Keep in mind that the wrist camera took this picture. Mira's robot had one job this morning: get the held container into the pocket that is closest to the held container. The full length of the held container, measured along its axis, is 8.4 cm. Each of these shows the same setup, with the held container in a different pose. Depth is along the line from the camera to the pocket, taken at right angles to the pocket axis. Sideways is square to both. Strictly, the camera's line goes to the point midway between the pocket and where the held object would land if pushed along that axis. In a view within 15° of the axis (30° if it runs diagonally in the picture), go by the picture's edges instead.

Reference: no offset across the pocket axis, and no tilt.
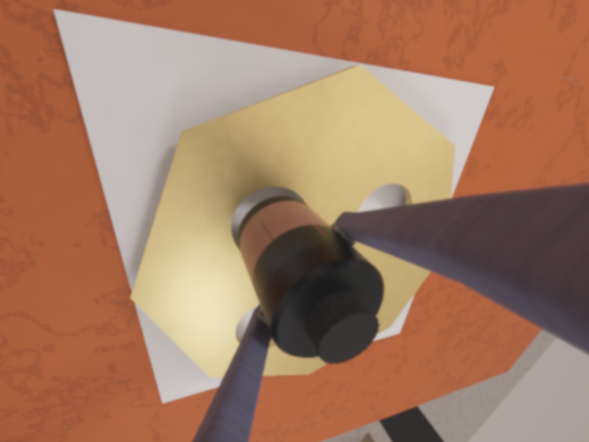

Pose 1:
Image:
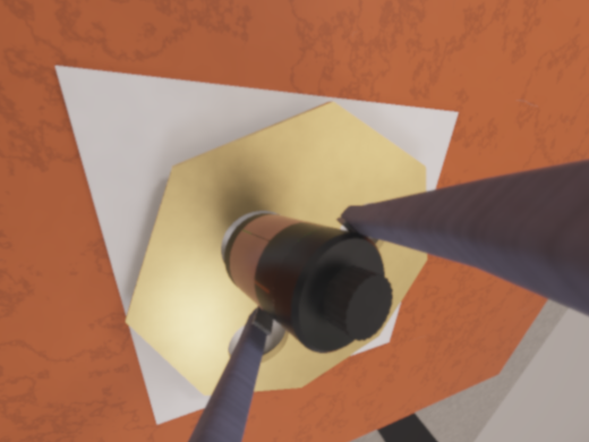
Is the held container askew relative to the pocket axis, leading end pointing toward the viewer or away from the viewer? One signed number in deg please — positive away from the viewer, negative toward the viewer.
5.8
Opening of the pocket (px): [260, 247]

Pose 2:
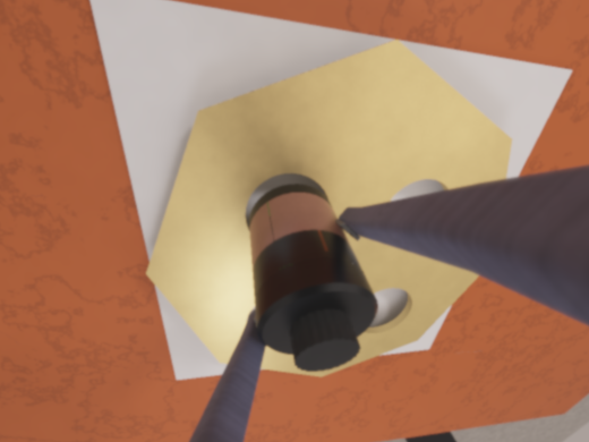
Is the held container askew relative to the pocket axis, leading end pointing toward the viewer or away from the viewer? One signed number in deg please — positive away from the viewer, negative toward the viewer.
-10.7
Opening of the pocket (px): [289, 215]

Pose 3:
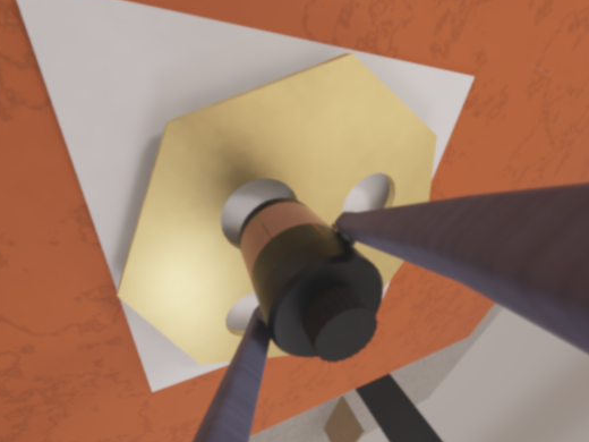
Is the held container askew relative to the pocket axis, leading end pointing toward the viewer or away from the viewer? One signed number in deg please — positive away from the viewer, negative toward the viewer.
10.1
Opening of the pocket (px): [262, 218]

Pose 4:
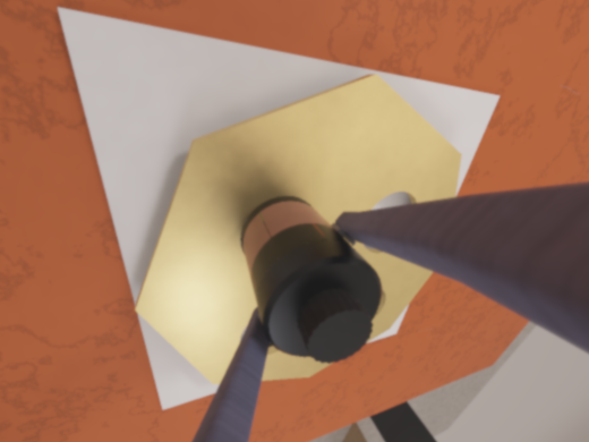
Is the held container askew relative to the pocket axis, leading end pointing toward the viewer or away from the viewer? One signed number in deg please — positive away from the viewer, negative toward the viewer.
6.6
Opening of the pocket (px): [281, 235]
